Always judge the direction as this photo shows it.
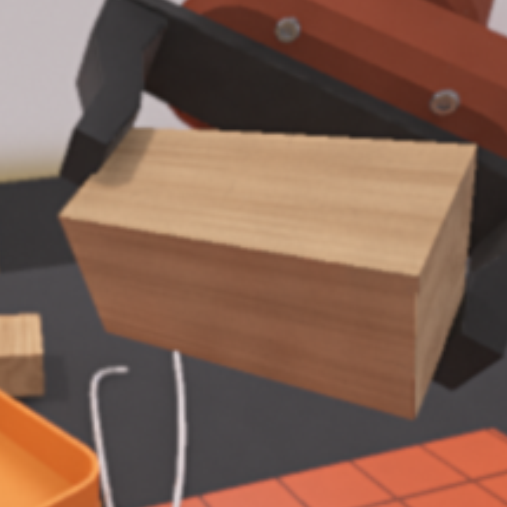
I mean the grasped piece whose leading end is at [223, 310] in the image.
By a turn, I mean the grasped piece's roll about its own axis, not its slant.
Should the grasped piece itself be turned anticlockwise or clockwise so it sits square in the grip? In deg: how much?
clockwise, 32°
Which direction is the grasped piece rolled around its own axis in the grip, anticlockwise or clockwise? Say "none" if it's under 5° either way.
anticlockwise
